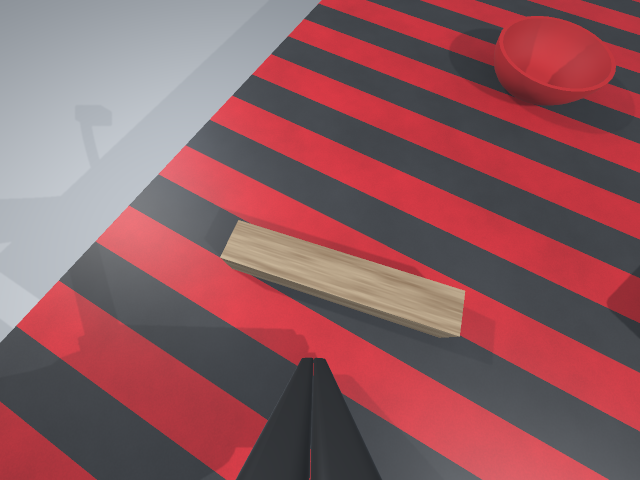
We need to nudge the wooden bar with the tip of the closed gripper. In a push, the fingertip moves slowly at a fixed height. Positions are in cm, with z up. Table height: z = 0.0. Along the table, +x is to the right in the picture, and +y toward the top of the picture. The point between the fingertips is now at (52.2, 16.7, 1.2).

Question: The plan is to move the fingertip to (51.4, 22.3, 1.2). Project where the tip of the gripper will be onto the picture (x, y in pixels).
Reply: (300, 255)

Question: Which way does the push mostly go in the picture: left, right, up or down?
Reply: up

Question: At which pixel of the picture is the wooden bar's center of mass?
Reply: (339, 278)

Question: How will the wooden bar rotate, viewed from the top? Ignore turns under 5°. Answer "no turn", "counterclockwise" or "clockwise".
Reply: clockwise

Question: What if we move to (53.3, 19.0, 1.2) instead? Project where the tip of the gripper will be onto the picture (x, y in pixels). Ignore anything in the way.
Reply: (333, 313)
